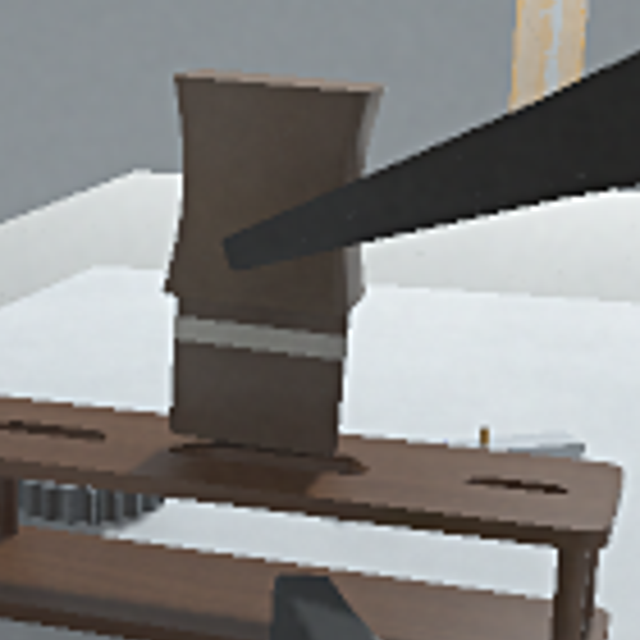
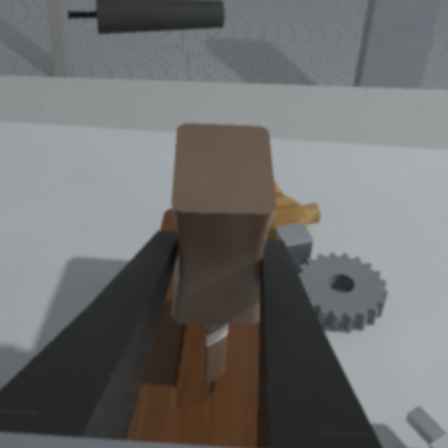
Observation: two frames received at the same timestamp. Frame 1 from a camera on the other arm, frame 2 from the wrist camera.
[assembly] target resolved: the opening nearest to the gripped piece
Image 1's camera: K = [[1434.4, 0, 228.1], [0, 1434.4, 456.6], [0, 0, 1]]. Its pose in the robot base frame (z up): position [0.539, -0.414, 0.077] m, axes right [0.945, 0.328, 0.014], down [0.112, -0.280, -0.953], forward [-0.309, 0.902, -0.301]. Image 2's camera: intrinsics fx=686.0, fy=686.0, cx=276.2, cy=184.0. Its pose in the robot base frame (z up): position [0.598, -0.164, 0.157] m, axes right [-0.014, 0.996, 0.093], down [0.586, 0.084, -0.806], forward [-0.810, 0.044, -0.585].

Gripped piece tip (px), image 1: [254, 441]
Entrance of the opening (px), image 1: [271, 456]
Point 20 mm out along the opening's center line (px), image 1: [273, 349]
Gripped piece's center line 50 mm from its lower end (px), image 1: [274, 172]
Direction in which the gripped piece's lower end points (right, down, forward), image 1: [-0.07, 0.95, 0.32]
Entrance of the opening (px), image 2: [197, 354]
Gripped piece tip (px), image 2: [214, 340]
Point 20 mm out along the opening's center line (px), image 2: [199, 306]
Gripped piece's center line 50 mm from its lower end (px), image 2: [221, 215]
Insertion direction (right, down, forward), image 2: [-0.09, 0.81, 0.58]
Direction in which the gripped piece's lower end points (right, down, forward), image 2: [-0.09, 0.77, 0.63]
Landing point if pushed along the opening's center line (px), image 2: [214, 342]
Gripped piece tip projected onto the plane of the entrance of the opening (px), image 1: [254, 446]
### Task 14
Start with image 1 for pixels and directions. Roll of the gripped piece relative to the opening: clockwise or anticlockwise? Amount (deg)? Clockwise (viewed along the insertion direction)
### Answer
Anticlockwise, 5 degrees
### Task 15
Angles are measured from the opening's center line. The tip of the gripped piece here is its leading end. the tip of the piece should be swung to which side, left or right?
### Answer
right
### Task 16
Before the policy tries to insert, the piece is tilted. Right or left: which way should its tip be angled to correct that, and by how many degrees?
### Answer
Right, 3 degrees
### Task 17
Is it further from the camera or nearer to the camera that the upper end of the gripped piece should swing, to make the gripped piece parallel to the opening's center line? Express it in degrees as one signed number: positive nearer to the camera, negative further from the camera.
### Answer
-1
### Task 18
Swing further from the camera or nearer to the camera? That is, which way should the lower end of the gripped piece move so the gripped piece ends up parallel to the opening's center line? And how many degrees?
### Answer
Nearer, 1 degree
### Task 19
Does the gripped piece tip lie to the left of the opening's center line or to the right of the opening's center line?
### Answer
Left
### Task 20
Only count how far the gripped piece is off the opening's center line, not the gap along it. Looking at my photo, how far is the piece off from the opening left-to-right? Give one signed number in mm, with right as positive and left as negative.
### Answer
-3.1 mm
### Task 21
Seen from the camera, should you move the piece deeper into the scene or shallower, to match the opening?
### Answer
Shallower
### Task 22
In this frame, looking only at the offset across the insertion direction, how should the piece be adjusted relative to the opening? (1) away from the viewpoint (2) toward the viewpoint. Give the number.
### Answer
2
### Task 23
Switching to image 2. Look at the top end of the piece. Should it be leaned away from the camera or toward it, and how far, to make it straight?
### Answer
Away from the camera, 3 degrees
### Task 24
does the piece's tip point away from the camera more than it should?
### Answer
yes
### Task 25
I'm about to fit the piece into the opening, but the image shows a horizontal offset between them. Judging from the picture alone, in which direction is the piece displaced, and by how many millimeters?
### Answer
Right, 4.7 mm.
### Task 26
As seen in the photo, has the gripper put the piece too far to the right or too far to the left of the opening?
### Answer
It has put it too far to the right.
